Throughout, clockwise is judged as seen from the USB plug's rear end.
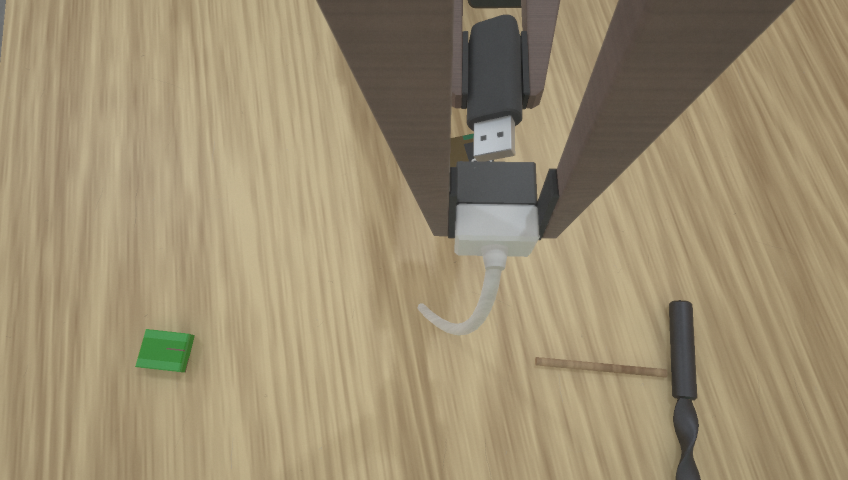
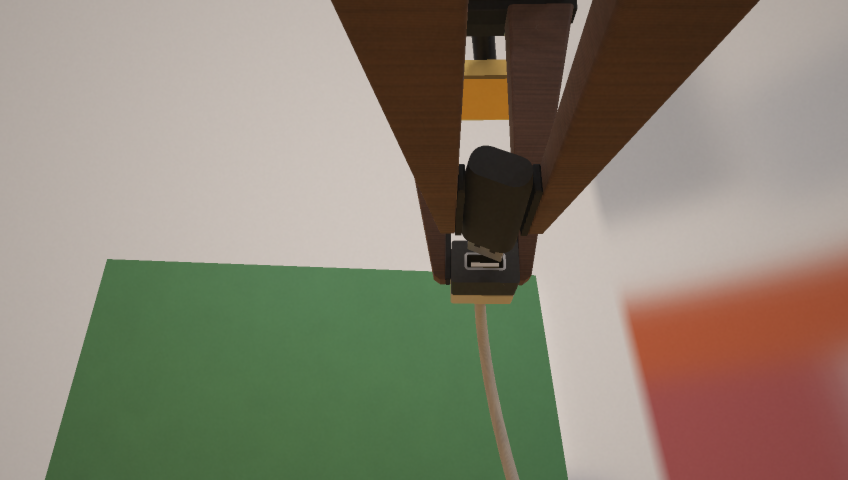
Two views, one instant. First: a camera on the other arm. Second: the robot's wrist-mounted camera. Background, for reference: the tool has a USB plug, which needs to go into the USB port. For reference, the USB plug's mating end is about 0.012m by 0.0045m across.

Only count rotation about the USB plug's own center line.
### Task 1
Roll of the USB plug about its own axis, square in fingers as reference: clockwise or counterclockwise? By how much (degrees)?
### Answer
clockwise, 24 degrees

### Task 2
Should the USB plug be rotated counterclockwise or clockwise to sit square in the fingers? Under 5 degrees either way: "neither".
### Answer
counterclockwise
